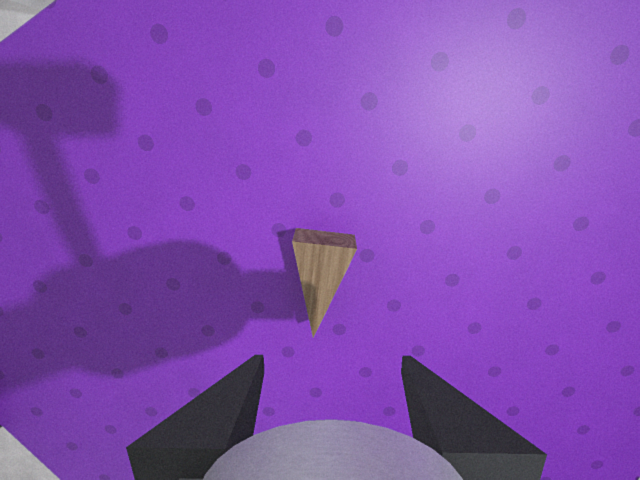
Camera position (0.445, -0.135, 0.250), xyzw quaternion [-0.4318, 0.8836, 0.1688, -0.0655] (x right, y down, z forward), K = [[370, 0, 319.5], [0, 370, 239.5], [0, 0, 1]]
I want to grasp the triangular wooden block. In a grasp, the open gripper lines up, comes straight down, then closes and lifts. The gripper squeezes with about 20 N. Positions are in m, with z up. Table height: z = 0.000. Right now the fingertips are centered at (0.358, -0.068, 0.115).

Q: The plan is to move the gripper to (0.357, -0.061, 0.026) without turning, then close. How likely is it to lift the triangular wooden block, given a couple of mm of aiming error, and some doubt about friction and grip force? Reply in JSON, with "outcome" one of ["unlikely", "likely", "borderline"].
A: {"outcome": "borderline"}

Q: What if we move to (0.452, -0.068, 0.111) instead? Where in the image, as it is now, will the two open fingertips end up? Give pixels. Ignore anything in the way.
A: (107, 197) and (262, 196)

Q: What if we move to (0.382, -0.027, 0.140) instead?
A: (135, 415) and (289, 418)

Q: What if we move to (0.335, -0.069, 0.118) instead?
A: (297, 398) and (432, 400)

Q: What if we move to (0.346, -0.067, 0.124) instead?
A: (275, 395) and (416, 396)

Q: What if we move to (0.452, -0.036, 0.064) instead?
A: (119, 211) and (233, 211)

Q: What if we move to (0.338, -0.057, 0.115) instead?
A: (274, 402) and (406, 404)

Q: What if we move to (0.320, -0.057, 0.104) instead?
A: (300, 406) and (421, 408)

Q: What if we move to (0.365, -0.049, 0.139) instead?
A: (204, 415) and (359, 417)
